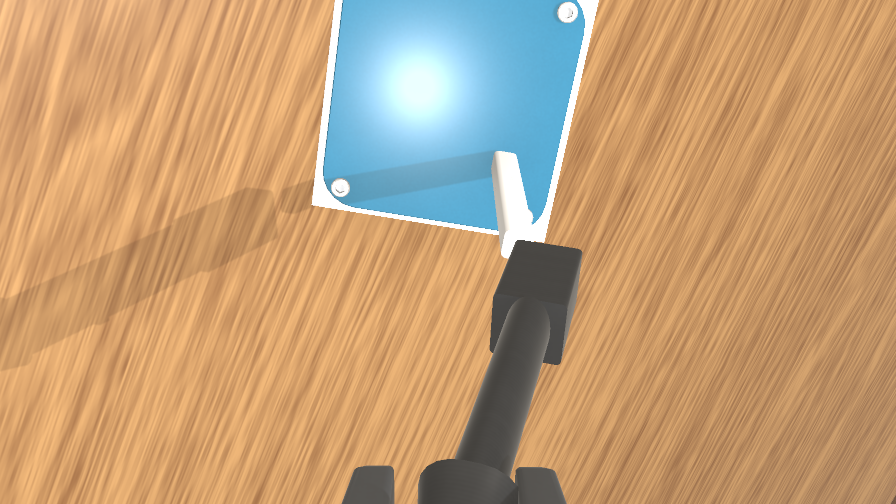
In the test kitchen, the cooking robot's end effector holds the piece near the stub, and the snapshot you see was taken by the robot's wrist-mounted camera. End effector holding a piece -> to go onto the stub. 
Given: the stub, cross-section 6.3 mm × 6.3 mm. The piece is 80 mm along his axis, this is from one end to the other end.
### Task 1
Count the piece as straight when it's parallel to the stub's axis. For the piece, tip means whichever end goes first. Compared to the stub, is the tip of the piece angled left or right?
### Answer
Right.
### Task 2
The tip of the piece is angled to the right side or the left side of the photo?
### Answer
It is angled to the right side.
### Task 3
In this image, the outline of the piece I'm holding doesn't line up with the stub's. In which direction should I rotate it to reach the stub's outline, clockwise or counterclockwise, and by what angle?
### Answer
Clockwise, 6.6°.
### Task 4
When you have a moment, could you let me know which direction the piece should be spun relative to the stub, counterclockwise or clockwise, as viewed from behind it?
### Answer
Clockwise
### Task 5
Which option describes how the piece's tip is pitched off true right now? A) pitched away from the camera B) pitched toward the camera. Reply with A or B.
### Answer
B
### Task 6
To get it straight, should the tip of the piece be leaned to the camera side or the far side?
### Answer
Lean it 5.1° to the far side.
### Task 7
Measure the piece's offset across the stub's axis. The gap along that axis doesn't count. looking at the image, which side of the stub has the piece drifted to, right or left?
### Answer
right
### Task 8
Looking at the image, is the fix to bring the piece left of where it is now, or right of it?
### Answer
The fix is to bring it left.
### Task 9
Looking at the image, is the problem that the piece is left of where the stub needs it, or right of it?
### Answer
It's right of it.
